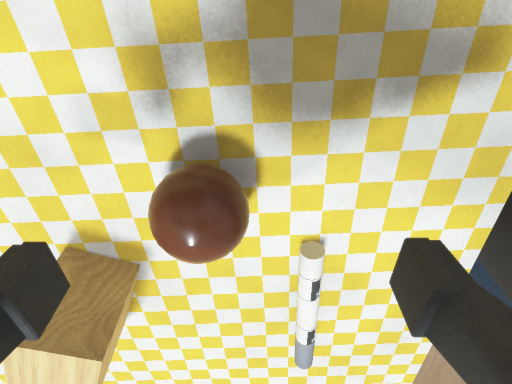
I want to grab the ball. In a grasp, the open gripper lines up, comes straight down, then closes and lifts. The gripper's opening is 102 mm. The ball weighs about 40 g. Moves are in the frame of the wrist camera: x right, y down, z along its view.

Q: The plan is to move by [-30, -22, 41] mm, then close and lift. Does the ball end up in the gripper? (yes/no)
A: no

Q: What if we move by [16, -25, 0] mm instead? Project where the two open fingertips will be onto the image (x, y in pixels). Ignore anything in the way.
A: [111, 183] and [448, 179]

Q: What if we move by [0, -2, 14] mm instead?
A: [85, 249] and [377, 246]

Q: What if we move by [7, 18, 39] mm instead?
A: [132, 286] and [371, 284]
